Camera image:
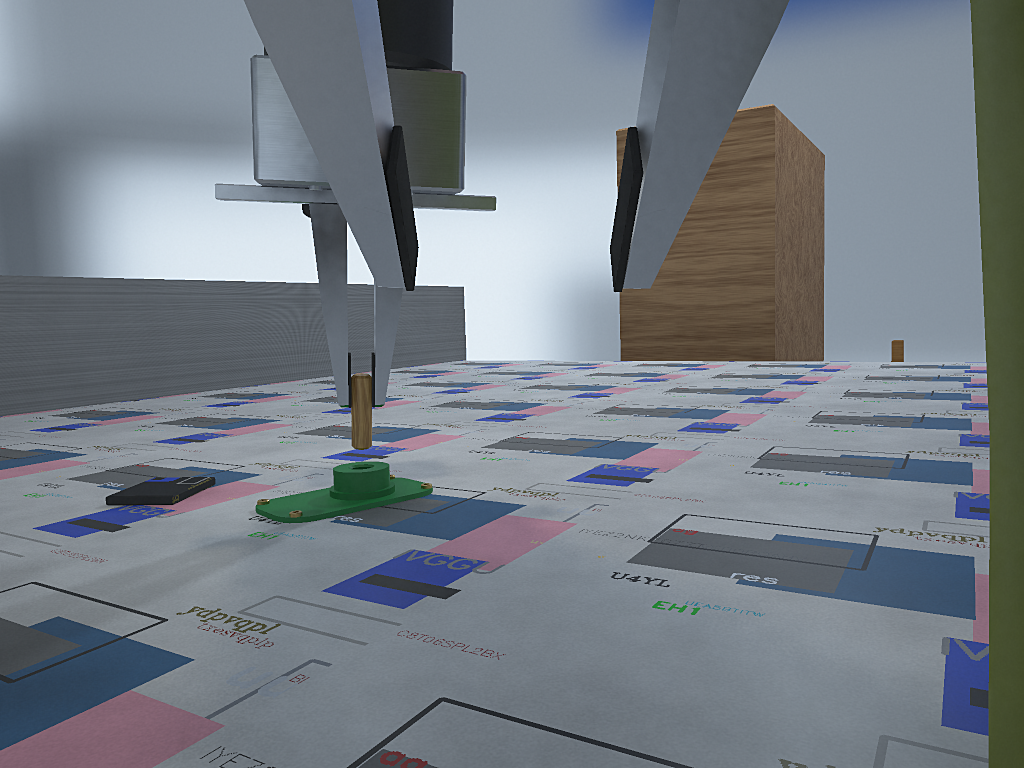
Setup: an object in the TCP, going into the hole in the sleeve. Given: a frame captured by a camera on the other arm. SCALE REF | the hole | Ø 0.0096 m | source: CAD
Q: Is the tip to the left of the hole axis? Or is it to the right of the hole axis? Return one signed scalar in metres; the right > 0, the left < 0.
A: 0.0006

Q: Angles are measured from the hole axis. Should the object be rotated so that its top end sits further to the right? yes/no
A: no

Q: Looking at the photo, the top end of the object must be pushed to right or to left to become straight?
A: left

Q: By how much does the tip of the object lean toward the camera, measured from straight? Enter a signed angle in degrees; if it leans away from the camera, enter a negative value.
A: -7°

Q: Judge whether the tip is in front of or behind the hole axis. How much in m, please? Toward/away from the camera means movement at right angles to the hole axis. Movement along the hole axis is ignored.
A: Unclear from this view: somewhere between 0.0080 m in front and 0.0020 m behind. I'd look again from closer, or from another side.
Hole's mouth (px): (361, 466)
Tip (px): (361, 447)
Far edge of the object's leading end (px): (361, 445)
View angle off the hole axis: 79°
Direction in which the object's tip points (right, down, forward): [-0.03, 0.98, 0.19]
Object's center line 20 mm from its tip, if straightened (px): (359, 401)
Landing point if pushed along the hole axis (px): (362, 469)
